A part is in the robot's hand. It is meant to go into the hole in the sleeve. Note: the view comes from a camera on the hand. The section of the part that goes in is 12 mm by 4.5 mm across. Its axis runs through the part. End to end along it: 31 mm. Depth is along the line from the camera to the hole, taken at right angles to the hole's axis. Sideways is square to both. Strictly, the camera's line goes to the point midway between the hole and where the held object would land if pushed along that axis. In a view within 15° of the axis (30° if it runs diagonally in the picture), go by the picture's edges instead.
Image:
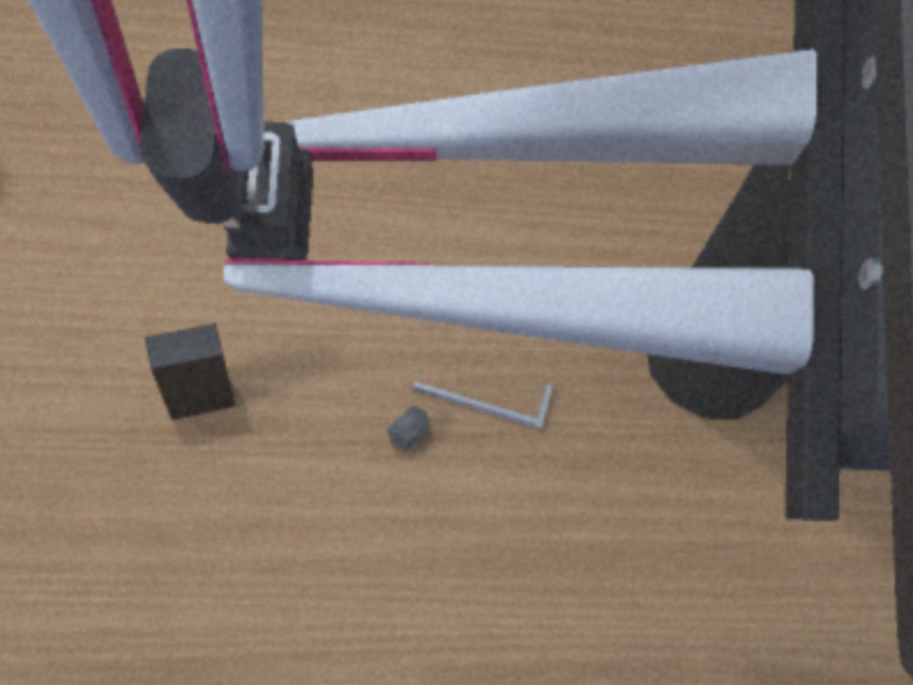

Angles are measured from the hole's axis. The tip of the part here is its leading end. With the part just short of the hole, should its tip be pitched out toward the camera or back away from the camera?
Out toward the camera
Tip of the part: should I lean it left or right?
Left.
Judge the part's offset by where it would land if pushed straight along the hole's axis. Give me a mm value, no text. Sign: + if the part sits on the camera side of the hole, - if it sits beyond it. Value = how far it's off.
3.2
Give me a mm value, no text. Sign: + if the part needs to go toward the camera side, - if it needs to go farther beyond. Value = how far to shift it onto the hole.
-3.2
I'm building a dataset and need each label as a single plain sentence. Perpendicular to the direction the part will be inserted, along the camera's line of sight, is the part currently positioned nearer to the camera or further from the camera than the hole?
It is positioned nearer to the camera.
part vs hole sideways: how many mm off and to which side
5.8 mm, left
